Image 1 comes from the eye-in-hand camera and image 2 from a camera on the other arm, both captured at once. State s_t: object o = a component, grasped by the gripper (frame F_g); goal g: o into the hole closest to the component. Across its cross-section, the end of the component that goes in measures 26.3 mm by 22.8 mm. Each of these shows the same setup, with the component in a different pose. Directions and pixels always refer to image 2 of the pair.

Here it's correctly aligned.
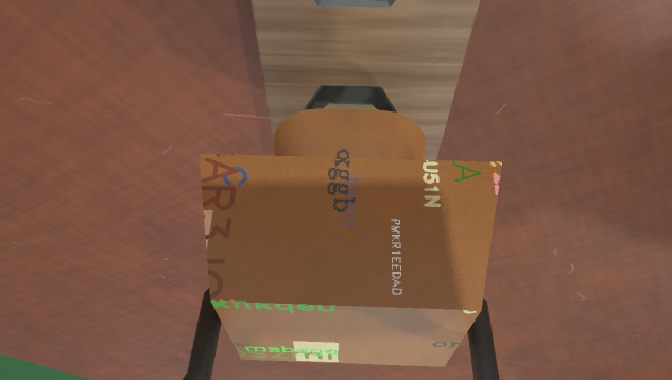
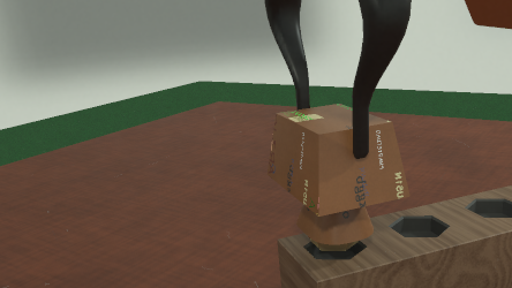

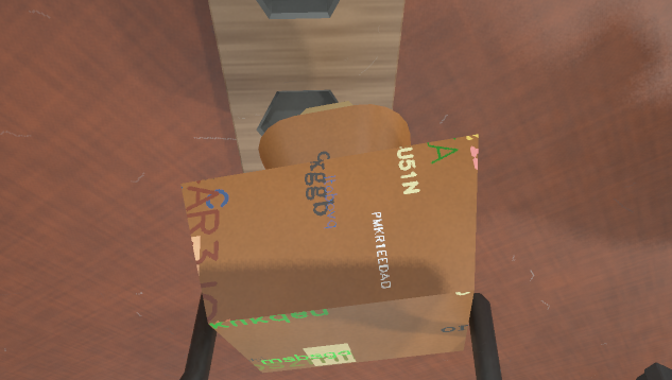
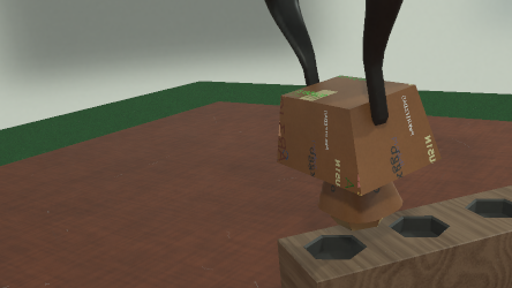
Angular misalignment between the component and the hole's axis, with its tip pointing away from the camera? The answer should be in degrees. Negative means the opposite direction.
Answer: 4
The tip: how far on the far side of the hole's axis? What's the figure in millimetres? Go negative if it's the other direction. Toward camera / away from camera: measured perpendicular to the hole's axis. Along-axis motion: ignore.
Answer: -3
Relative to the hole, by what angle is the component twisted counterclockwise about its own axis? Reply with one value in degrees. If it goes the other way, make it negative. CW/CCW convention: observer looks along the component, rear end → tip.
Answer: 11
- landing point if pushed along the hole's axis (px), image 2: (361,248)

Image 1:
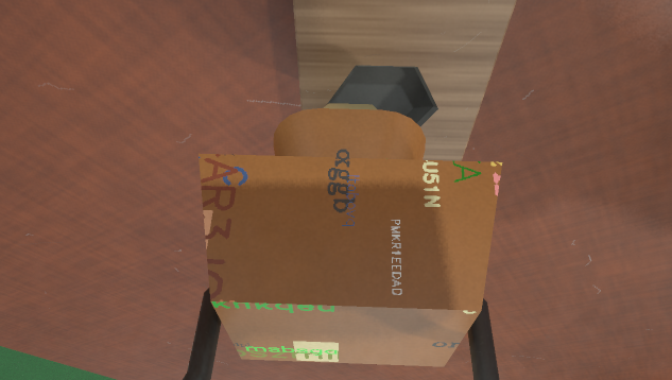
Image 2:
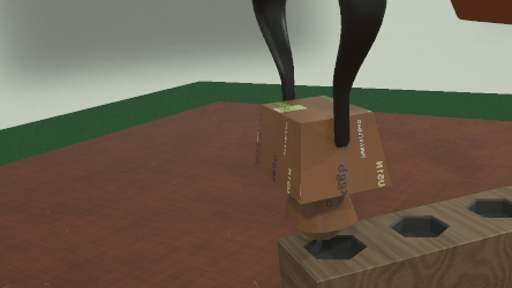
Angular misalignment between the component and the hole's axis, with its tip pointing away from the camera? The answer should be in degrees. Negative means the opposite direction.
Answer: 0
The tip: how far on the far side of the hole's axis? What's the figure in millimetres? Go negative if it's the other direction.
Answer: 6
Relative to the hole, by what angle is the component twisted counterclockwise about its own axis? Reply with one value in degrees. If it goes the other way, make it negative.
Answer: 0
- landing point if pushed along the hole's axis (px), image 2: (320,241)

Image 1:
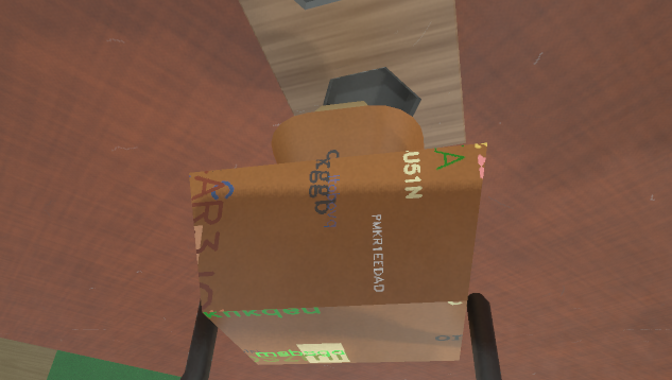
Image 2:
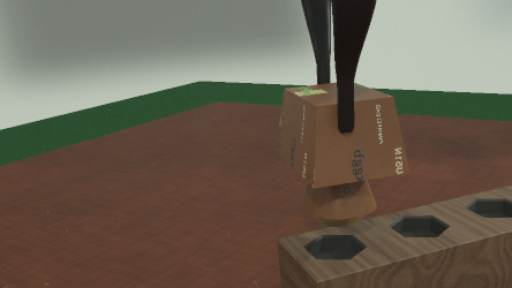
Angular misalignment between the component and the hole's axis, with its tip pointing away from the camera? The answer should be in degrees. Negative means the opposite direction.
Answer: 0
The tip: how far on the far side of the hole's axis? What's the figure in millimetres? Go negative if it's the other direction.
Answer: 6
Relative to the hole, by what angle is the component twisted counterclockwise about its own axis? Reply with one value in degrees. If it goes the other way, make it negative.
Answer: -6
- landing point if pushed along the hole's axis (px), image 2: (339,240)

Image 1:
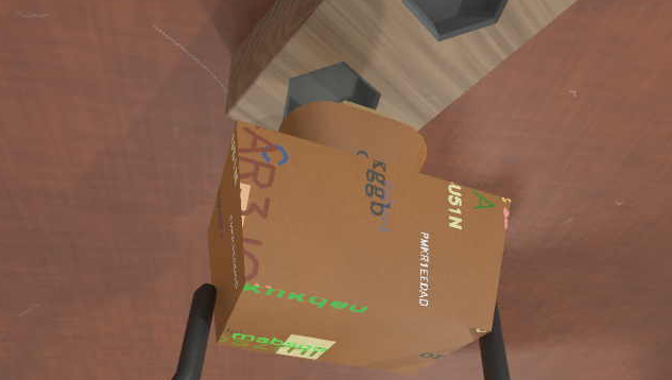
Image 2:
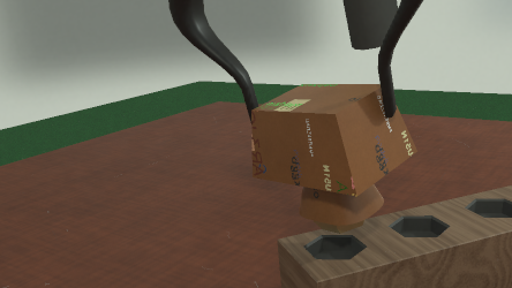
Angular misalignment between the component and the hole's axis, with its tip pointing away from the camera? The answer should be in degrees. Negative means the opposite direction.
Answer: 5
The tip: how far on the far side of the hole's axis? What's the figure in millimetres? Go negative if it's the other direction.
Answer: 0
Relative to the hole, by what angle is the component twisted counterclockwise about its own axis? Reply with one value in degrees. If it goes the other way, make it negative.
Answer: 23
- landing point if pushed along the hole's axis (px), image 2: (344,246)
